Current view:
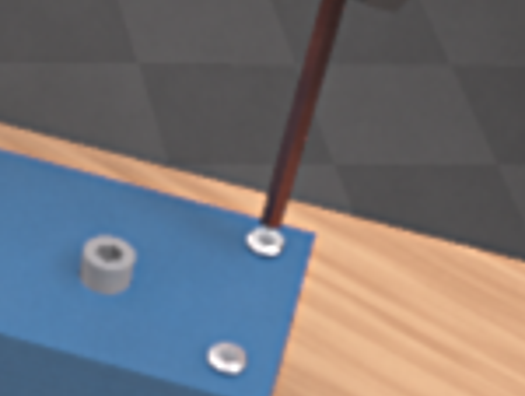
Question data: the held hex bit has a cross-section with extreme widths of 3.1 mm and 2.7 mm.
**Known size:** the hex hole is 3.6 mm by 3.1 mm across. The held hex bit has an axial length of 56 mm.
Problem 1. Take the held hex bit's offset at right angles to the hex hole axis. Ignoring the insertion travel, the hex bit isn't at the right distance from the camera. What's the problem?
It's too far from the camera.
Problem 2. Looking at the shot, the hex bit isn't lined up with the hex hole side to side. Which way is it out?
Right
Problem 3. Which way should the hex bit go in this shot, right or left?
It should go left.
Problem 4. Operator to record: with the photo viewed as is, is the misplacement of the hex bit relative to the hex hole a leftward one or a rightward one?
Rightward
